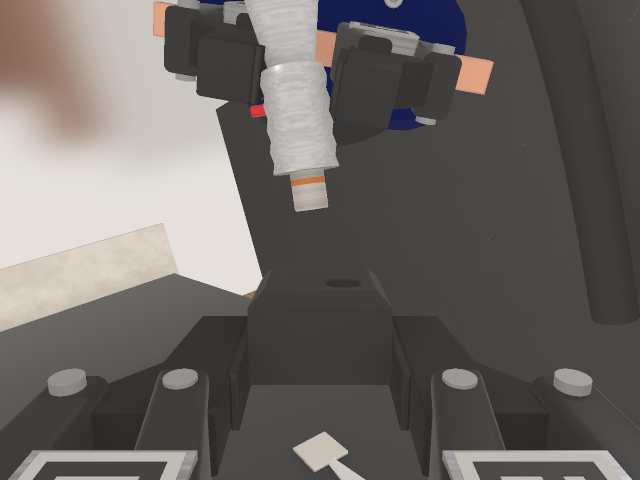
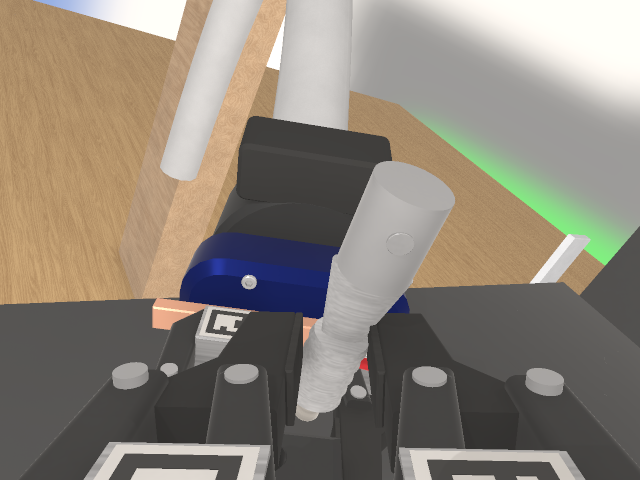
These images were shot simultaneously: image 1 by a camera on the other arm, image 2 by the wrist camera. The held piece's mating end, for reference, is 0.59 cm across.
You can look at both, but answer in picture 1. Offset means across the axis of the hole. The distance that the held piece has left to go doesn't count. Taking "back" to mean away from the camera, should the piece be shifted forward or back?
back
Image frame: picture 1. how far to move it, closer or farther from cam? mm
farther, 2.4 mm
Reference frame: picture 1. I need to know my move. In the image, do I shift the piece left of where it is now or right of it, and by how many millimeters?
Right of it, 5.6 mm
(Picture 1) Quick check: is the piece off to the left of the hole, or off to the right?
It's off to the left.
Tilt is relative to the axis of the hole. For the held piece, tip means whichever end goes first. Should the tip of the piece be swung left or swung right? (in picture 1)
It should be swung left.
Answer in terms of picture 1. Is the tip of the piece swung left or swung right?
It's swung right.
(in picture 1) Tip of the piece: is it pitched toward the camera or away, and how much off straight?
Toward, 4°
